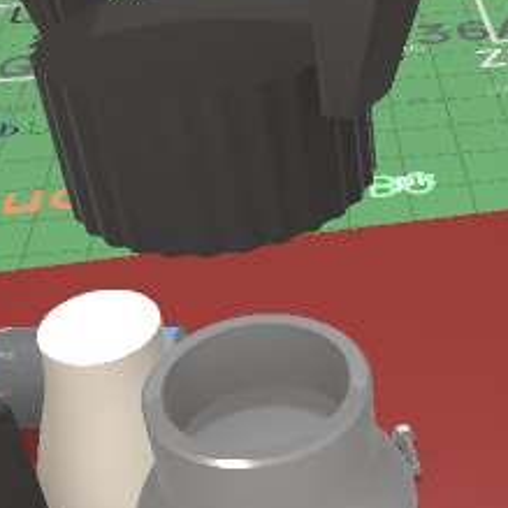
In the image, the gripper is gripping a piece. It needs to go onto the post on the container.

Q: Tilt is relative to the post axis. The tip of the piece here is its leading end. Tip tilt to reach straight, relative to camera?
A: 3° away from the camera.

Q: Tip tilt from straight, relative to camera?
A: 3° toward the camera.
